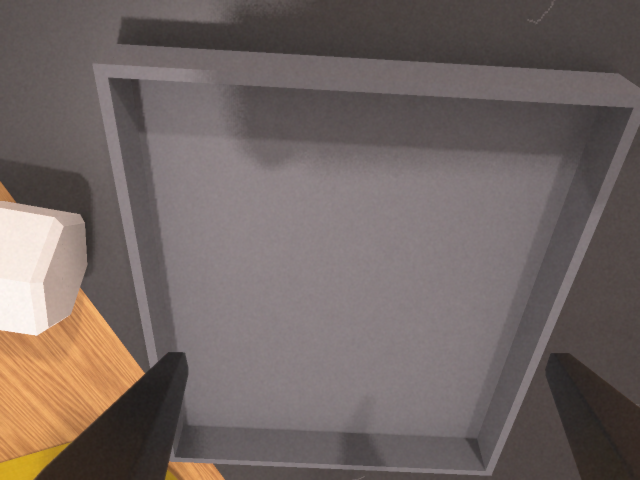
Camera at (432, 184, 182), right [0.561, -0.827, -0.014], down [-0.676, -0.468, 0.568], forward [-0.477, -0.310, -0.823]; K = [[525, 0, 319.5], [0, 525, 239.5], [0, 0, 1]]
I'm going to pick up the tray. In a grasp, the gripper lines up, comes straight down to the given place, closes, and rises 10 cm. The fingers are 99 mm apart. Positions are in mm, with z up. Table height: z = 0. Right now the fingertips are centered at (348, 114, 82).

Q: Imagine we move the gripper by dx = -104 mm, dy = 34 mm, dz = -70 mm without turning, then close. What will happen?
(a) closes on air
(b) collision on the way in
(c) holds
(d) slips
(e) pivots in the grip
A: c

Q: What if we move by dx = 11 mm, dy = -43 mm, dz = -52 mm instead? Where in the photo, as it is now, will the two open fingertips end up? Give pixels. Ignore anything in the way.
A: (334, 283) and (602, 283)

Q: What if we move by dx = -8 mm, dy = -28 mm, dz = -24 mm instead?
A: (268, 354) and (563, 355)
